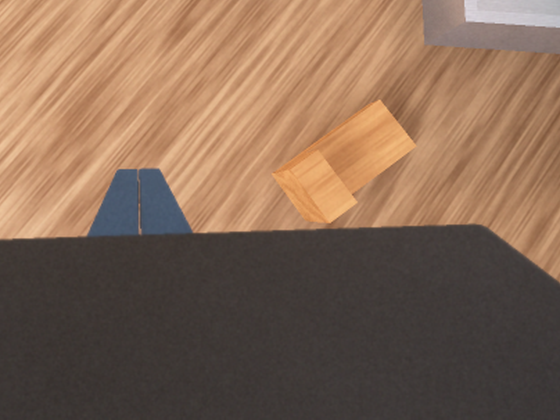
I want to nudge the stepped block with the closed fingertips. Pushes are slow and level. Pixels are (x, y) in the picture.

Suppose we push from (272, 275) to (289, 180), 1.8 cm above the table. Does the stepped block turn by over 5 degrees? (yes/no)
yes
